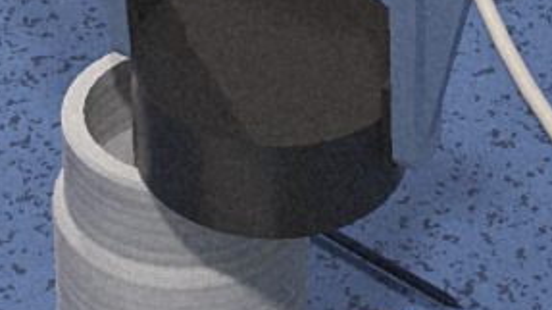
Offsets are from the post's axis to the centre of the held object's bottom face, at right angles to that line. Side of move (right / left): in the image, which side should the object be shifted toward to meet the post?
Left
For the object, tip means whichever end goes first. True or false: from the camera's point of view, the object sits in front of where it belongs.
True
